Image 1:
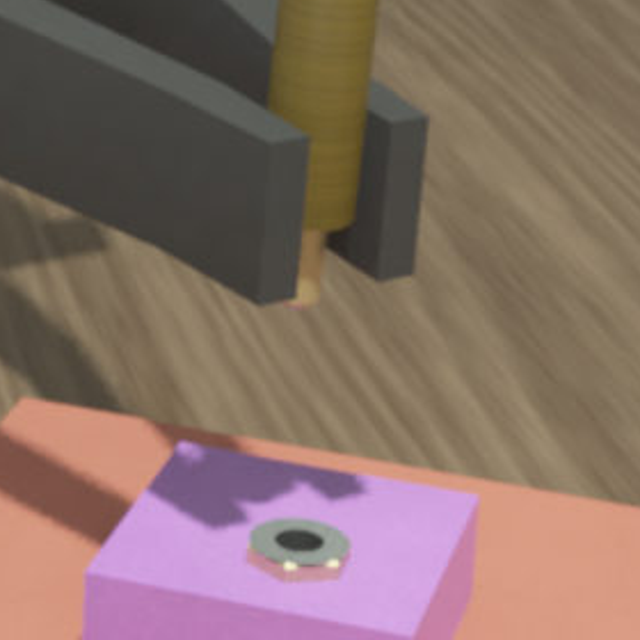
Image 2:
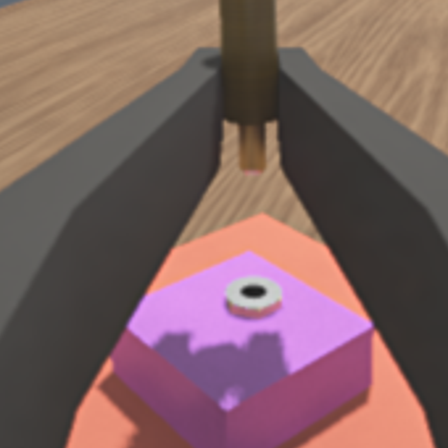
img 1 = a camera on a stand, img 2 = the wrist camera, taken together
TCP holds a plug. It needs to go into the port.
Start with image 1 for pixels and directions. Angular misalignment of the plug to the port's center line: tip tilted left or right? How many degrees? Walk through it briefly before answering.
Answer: Tip at (294, 301)
30 mm back along its center line: (323, 53)
If it were straight, that would be at (308, 49)
The difference has a component of 14.8 px right
At about 8.99 px/mm, that's 14.8 / 8.99 = 1.6 mm
Its upper end leans asin(1.6 / 30) = 3° that way, so its tip points left
Final answer: 3° left
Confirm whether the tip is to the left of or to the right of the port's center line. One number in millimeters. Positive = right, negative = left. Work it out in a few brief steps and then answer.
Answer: Tip at (294, 301), port at (299, 541)
Gap along the axis ≈ 28.2 mm
Pushed straight in, it lands at (282, 528)
Its miss has a component of 17.3 px left
Scale that way ≈ 8.69 px/mm
Offset = 17.3 / 8.69 = 2.0 mm
Final answer: -2.0
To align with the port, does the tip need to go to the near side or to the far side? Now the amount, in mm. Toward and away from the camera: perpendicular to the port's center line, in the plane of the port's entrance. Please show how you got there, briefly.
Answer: Image 1: tip at (294, 301), port at (299, 541)
Image 2: tip at (253, 171), port at (253, 291)
Let g be the gap along the axis, d the offset away from image 1's camera, and s the offset to the right in image 1
s ≈ -2.0 mm
In image 1 it looks 26.5 mm out along the axis: 0.9 g + 0.45 d = 26.5
In image 2 it looks 22.3 mm out along the axis: 0.85 g - 0.42 d + 0.31 s = 22.3
Solving: g = 28.2 mm, d = 2.5 mm
Final answer: 2.5 mm to the near side
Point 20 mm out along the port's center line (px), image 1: (308, 379)
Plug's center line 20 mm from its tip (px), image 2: (250, 72)
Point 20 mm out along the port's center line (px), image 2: (253, 201)
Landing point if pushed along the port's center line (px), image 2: (253, 301)
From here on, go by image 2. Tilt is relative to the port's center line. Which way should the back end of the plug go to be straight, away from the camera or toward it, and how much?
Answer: Toward the camera, 3 degrees.
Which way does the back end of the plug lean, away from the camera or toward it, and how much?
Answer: Away from the camera, 3 degrees.
